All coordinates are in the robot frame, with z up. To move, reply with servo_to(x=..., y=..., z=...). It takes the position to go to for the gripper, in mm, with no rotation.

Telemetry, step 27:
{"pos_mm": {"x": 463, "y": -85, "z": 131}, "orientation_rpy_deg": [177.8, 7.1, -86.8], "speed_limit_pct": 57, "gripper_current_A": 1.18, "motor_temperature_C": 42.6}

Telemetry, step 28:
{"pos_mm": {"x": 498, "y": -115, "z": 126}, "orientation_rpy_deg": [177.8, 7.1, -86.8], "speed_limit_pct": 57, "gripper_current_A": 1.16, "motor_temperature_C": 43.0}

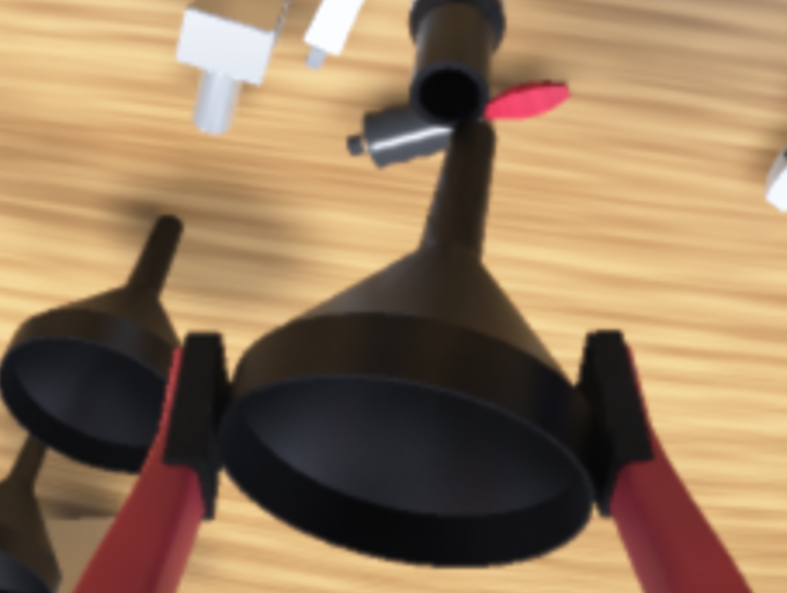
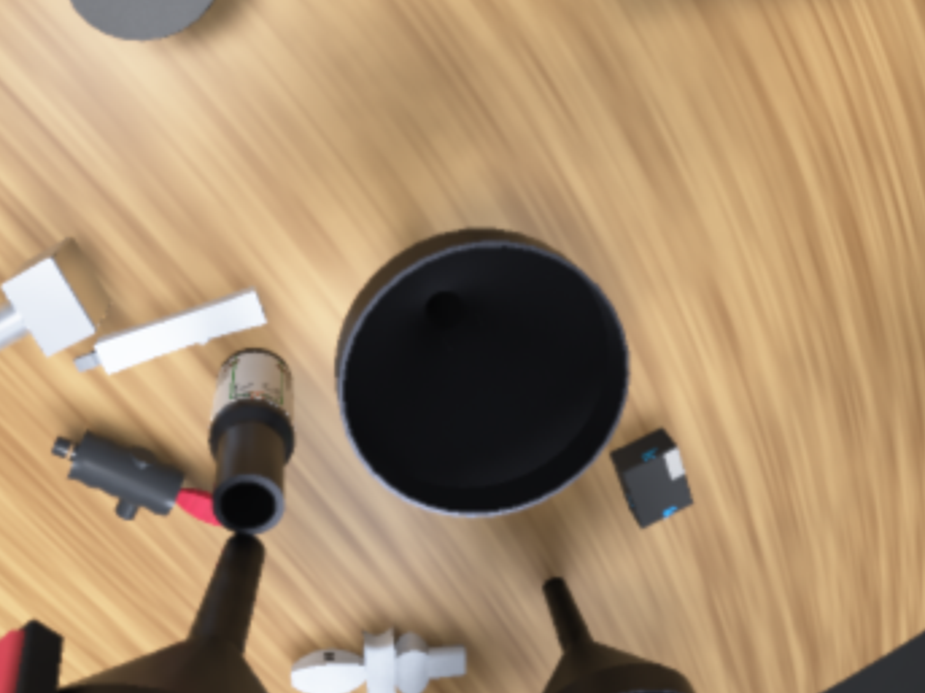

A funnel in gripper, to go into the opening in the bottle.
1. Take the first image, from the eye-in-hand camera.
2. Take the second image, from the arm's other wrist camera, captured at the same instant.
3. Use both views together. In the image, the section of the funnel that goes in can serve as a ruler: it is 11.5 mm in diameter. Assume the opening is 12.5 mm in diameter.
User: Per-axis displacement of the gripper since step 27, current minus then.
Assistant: {"x": 35, "y": -30, "z": -5}

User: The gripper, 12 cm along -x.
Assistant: servo_to(x=378, y=-115, z=126)

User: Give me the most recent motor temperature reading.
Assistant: 43.0 C

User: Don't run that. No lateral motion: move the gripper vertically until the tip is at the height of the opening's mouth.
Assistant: servo_to(x=498, y=-115, z=120)
